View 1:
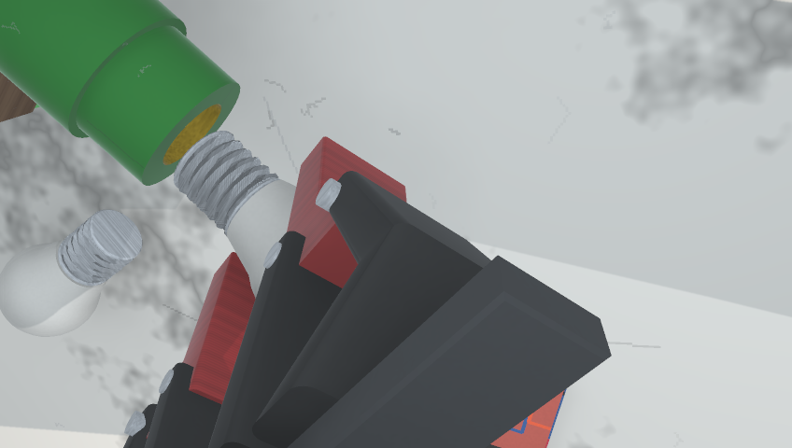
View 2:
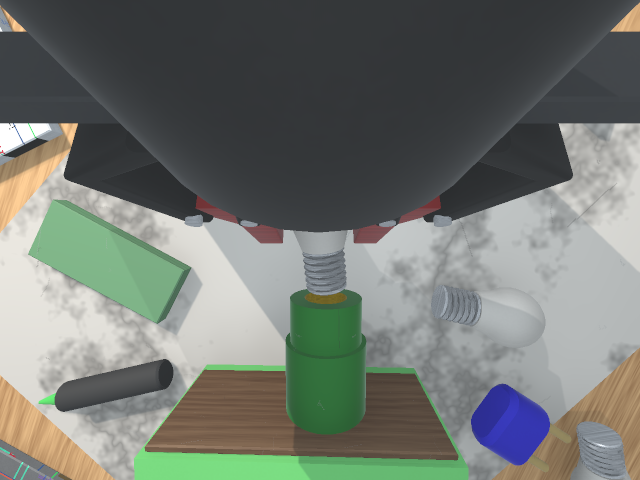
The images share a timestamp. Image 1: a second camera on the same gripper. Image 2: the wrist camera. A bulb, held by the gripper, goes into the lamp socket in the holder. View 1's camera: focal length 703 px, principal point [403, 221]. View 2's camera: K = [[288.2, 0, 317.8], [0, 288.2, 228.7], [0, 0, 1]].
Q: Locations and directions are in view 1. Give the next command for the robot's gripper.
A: Tilt the bulb's tail end 12 degrees away from the viewer, pivoting on its leading end. Move the bulb 2 mm toward the top of the picture and 3 mm away from the viewer. Then slide it straight in.
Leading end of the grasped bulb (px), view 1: [202, 158]
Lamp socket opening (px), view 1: [192, 134]
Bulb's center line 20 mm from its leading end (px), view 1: [267, 219]
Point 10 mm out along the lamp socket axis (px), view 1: [227, 165]
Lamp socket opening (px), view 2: [325, 297]
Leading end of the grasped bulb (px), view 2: [326, 286]
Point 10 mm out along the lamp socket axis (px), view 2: [325, 273]
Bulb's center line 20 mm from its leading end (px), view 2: [322, 239]
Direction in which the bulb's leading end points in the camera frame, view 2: [0.10, 0.96, 0.25]
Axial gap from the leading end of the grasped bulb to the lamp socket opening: 6 mm
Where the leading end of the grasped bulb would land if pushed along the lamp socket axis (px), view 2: [326, 299]
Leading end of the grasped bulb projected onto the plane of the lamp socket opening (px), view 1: [182, 140]
